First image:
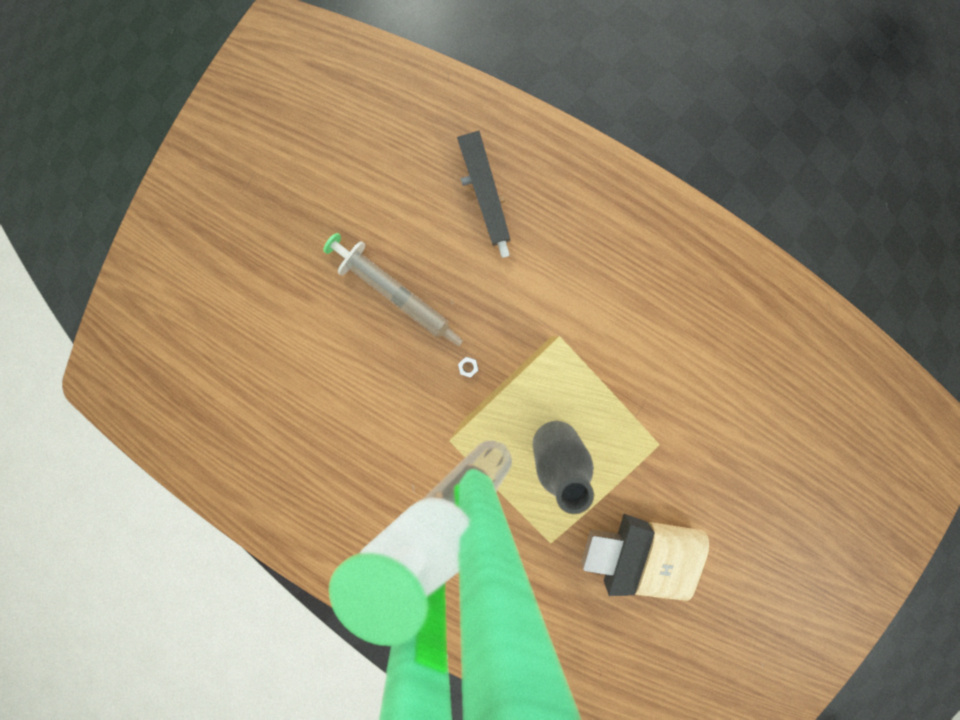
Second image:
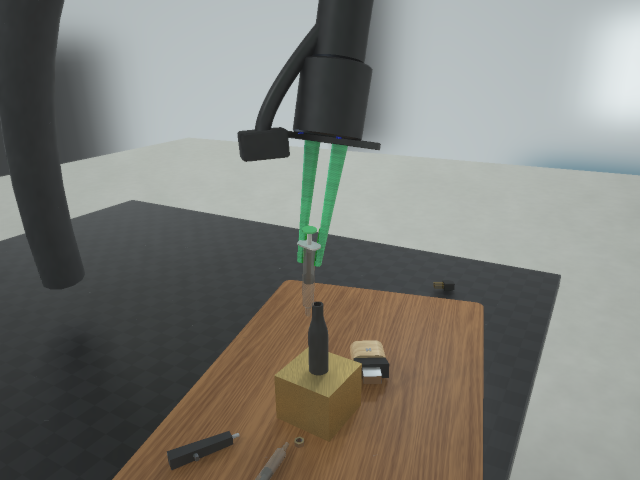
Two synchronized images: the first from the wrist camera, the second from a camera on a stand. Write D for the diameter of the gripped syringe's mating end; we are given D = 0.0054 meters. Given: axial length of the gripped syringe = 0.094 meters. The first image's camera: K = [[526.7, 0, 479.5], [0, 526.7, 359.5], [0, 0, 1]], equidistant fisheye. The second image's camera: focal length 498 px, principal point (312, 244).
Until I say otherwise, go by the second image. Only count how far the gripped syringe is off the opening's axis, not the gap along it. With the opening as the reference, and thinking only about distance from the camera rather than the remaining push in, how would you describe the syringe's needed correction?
Further from the camera
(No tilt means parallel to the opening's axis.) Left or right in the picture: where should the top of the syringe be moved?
Left
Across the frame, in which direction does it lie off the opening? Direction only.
left
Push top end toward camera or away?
away
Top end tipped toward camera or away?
toward
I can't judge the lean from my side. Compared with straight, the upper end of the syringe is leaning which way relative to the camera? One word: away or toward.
toward
